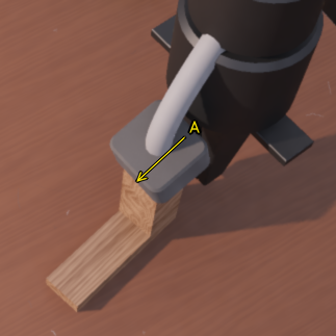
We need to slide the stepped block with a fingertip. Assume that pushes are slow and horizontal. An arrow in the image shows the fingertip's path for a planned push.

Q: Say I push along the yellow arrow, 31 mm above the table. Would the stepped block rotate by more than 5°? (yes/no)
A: yes
